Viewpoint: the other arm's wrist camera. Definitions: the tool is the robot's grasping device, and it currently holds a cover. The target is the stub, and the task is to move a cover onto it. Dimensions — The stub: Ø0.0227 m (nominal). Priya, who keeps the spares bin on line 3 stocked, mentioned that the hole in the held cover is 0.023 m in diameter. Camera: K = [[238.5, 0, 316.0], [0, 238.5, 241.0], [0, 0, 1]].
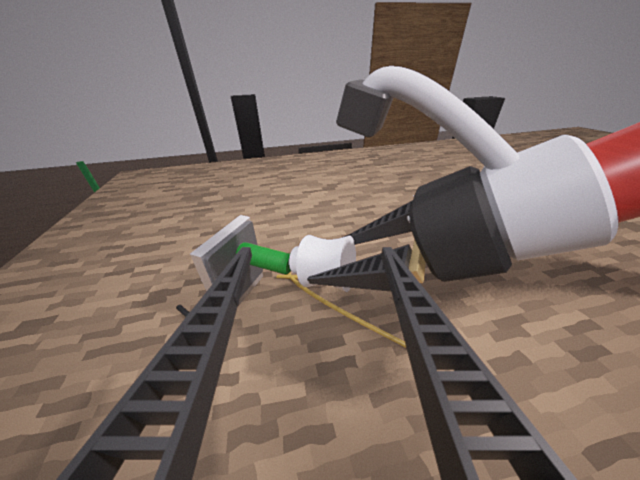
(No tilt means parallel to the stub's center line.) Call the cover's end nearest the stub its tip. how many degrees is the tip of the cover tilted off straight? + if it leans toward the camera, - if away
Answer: -7°

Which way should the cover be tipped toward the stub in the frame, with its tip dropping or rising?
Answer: rising

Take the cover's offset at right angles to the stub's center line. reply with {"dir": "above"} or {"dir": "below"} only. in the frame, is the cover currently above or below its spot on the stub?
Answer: {"dir": "above"}
